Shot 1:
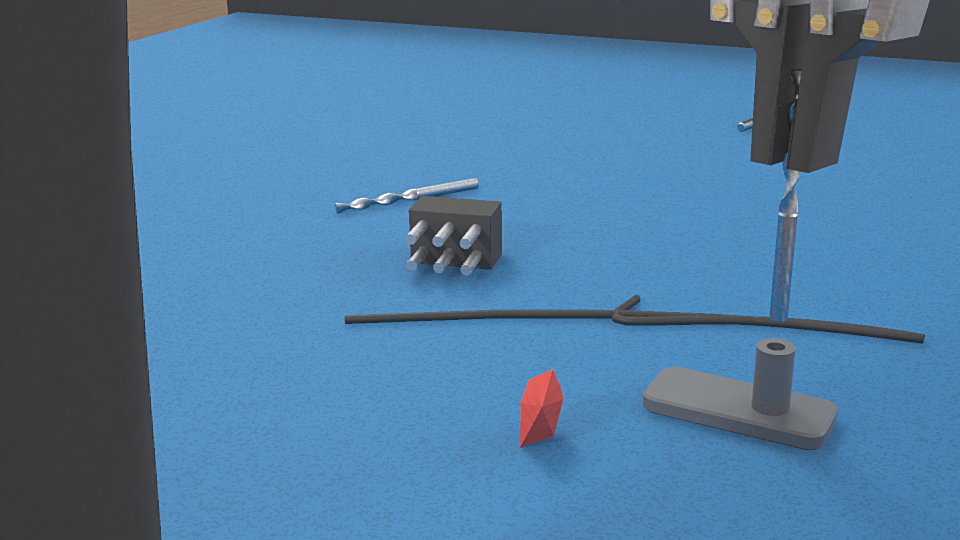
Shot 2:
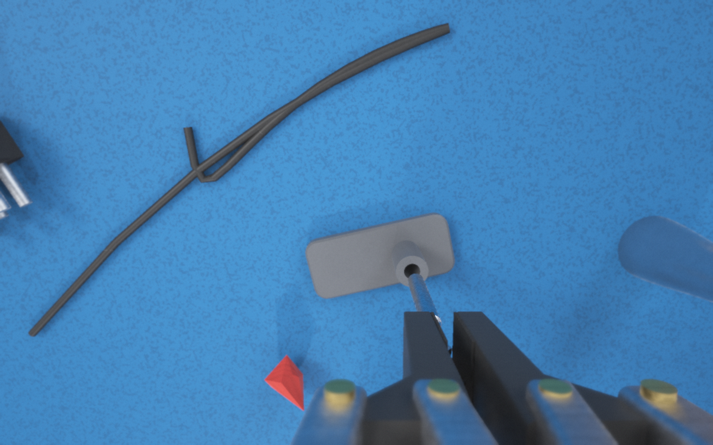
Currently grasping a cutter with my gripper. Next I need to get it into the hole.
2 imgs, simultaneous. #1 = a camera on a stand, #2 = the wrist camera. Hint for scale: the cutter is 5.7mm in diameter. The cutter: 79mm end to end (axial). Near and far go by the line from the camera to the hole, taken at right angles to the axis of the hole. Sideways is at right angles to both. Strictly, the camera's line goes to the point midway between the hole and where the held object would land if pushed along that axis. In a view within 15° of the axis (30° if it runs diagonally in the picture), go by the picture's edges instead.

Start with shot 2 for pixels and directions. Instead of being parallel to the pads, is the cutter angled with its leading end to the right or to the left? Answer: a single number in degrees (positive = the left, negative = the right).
0
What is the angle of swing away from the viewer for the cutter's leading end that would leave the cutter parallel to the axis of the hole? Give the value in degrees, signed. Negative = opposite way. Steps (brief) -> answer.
If it were straight, the cutter would be seen about 21° from end-on
It's seen about 21° from end-on
Its back end leans 21 - 21 = 0°
=> 0
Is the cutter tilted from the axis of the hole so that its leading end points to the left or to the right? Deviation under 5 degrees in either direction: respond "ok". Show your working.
Leading end at [415, 280]
20 mm back along its center line: [423, 303]
If it were straight, that would be at [423, 303]
The difference has a component of 0.0 px to the right
At about 3.26 px/mm, that's 0.0 / 3.26 = 0.0 mm
Its back end leans asin(0.0 / 20) = 0° that way
=> ok
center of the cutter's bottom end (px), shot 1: [778, 318]
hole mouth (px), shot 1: [775, 346]
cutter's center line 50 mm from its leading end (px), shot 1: [792, 166]
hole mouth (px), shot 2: [412, 271]
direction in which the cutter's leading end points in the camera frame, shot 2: [0.00, -0.22, 0.98]
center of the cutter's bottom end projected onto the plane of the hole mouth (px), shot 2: [412, 271]
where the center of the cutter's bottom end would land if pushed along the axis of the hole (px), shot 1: [775, 346]
